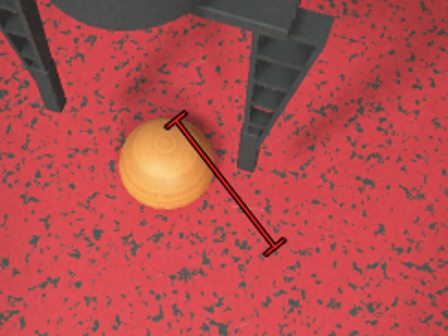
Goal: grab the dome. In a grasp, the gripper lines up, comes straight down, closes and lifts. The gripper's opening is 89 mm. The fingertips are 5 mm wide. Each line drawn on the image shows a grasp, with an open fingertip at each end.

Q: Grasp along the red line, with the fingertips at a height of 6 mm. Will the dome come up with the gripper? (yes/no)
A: no
